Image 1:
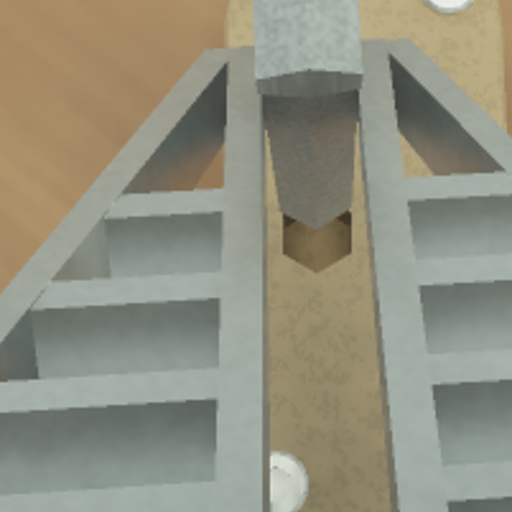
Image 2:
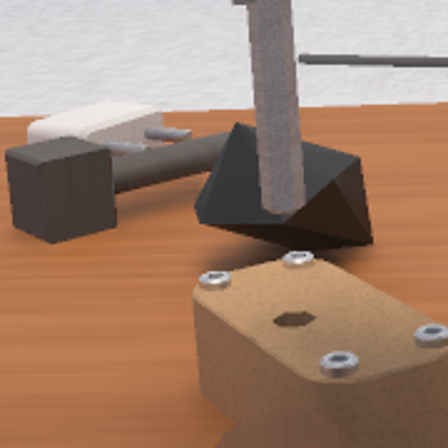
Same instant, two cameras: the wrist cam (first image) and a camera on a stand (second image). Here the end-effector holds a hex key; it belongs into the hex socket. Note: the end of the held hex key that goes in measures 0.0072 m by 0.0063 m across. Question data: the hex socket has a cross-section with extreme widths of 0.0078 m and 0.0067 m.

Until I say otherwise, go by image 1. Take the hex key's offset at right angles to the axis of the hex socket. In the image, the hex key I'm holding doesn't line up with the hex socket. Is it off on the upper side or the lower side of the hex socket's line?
upper
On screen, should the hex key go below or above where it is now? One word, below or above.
below
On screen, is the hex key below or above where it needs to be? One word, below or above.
above
